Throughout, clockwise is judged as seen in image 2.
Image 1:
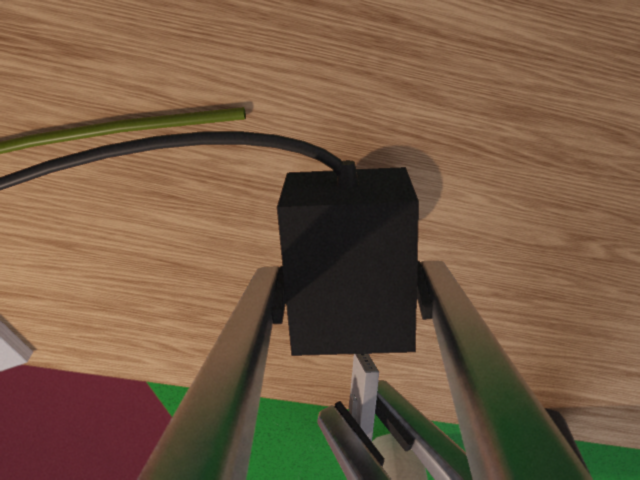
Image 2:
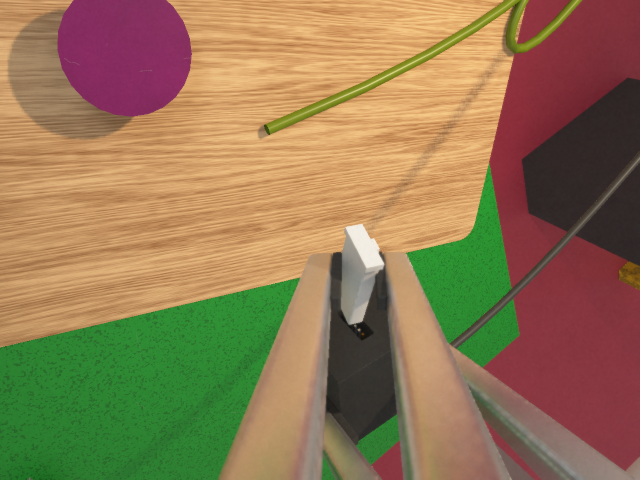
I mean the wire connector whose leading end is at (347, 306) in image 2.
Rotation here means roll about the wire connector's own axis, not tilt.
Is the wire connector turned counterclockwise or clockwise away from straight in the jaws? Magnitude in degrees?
counterclockwise, 22°

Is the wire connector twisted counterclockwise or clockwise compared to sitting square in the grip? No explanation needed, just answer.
counterclockwise

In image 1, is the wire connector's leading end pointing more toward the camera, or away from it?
toward
